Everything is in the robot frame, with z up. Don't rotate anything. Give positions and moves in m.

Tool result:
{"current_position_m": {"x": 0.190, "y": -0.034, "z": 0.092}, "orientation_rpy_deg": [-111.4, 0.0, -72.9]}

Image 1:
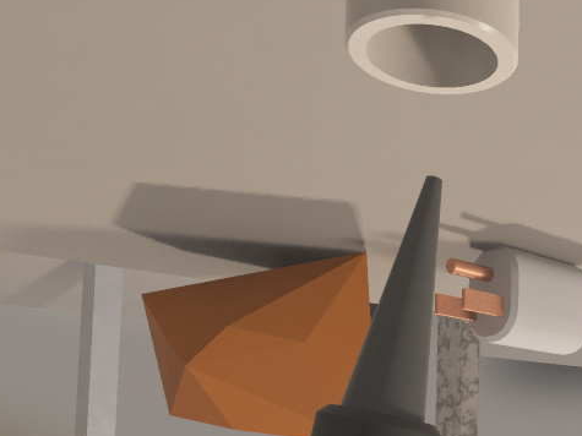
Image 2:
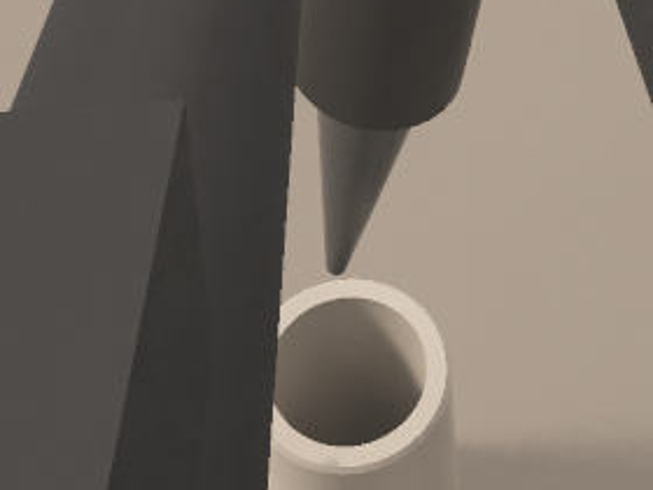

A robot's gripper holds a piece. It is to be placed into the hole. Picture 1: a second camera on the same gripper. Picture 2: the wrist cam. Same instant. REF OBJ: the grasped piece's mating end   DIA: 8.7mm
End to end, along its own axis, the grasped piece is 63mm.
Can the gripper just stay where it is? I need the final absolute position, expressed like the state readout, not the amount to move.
{"x": 0.190, "y": -0.034, "z": 0.092}
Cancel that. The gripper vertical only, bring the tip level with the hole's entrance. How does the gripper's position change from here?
{"x": 0.000, "y": 0.000, "z": -0.012}
